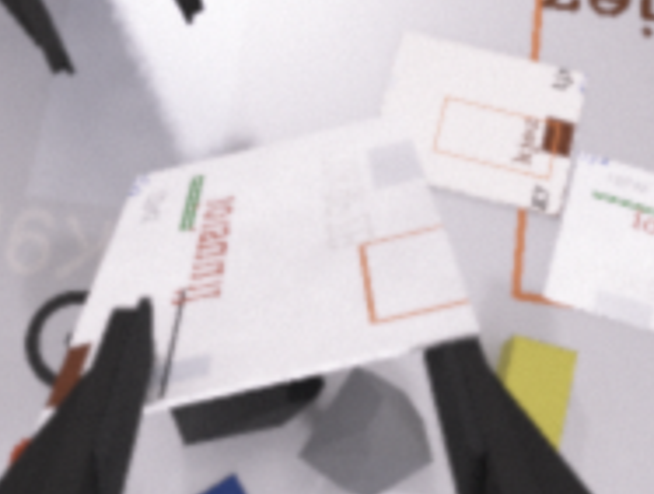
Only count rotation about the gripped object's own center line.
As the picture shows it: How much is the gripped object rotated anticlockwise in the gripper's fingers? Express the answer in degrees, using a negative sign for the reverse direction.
15
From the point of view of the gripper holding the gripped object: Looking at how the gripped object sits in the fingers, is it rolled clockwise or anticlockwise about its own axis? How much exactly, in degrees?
15° anticlockwise
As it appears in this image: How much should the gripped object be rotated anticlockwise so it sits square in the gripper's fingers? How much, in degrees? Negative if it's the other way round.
-15
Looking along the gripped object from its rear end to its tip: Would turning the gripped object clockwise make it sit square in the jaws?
Yes
